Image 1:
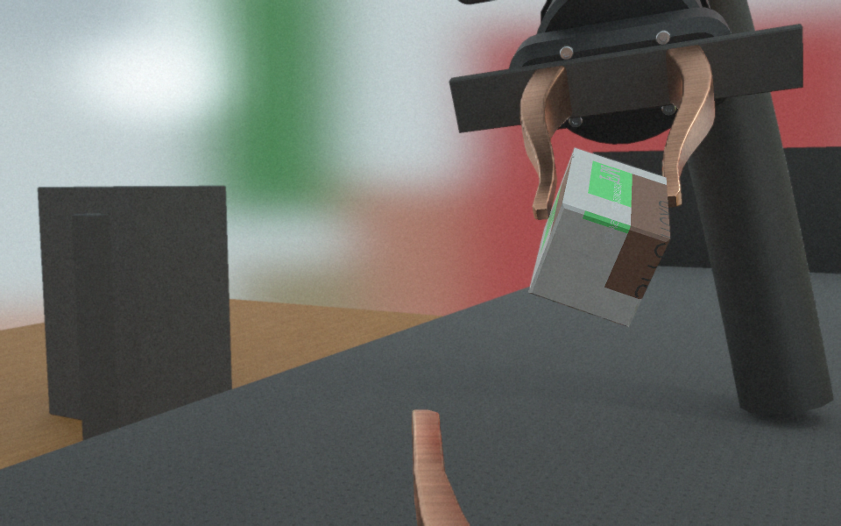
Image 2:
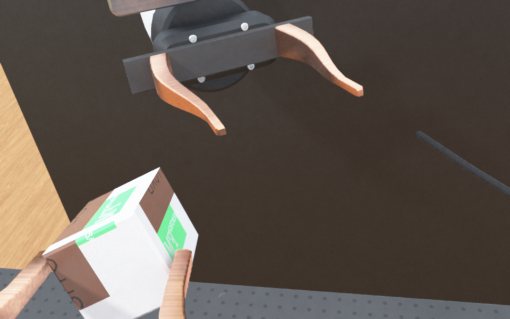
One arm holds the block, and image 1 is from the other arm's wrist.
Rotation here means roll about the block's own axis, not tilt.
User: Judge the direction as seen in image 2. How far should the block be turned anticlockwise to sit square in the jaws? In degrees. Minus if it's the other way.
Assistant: -27
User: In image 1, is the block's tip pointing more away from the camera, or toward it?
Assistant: toward
